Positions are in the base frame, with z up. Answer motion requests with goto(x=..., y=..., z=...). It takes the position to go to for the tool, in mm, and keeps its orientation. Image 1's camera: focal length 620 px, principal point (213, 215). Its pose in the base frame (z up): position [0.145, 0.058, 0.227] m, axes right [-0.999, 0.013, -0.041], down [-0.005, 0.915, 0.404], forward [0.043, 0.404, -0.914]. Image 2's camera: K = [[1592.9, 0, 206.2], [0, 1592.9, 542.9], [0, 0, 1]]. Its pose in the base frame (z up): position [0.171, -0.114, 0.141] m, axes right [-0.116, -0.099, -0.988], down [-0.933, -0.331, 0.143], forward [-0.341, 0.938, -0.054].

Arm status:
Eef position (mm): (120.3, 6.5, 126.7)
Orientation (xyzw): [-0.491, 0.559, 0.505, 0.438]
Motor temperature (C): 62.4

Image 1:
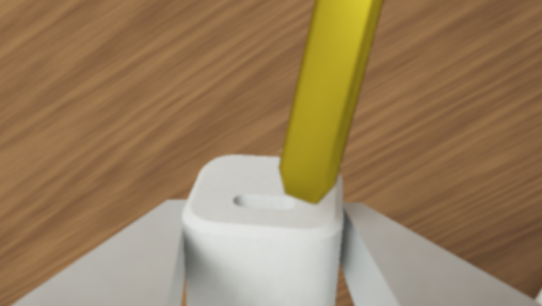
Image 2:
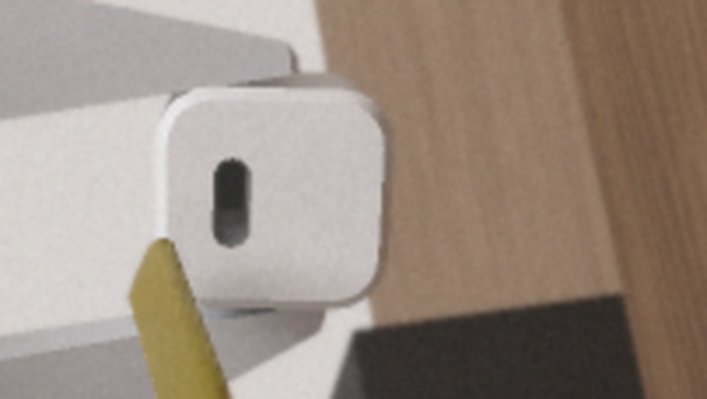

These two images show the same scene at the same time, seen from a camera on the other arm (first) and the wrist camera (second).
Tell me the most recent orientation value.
[-0.491, 0.559, 0.505, 0.438]

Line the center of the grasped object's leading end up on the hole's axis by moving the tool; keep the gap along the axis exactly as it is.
goto(x=125.8, y=5.2, z=115.0)
